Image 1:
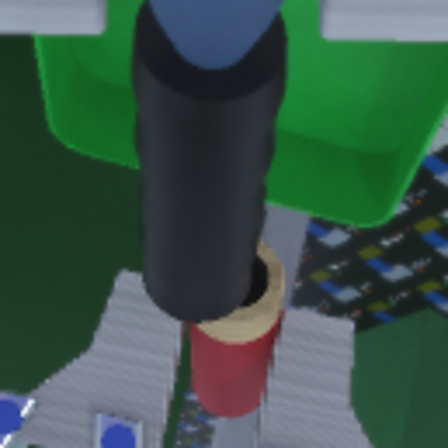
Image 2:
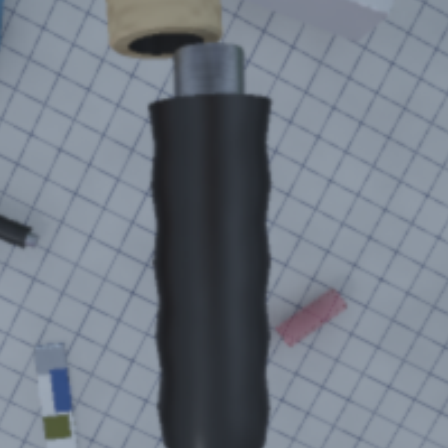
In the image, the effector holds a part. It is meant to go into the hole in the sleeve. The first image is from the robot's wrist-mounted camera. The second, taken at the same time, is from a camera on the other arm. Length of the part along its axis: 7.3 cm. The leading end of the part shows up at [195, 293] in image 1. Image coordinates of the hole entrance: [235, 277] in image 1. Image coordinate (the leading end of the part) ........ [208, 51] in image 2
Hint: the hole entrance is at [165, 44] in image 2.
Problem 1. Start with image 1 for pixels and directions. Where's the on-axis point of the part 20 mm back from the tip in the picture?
[201, 198]
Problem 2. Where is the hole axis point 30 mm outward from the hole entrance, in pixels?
[243, 126]
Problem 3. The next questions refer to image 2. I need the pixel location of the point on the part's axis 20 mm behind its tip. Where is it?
[211, 248]
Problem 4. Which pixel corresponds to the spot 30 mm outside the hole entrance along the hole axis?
[183, 318]
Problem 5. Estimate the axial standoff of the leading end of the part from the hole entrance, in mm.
2.1 mm
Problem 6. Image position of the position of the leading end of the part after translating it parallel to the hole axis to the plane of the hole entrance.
[207, 29]
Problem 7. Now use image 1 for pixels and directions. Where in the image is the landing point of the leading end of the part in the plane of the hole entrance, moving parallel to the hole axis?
[196, 301]
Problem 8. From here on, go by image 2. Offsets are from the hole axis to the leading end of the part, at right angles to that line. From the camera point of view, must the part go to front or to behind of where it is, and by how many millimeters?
To behind, 3.8 mm
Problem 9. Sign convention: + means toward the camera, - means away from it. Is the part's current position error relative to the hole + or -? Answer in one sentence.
The error is +.
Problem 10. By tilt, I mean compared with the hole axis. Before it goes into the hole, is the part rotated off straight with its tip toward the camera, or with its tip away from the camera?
It's rotated with its tip toward the camera.
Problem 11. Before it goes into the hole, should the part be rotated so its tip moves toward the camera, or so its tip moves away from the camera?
It should be rotated so its tip moves away from the camera.
